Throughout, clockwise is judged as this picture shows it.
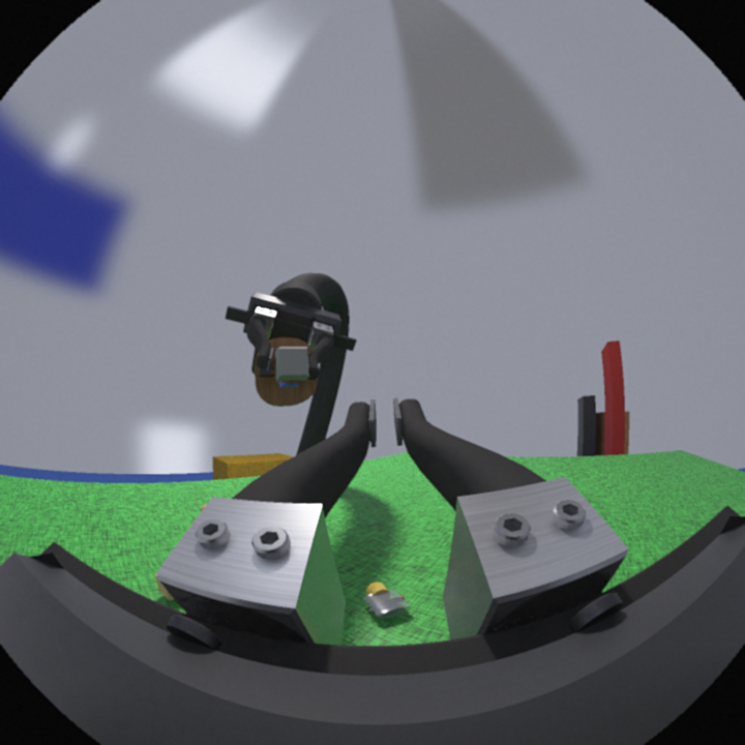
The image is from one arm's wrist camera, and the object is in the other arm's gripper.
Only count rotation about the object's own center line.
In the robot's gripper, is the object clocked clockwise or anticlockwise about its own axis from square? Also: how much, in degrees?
Anticlockwise, 15°
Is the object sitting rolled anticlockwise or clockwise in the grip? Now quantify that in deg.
Anticlockwise, 15°
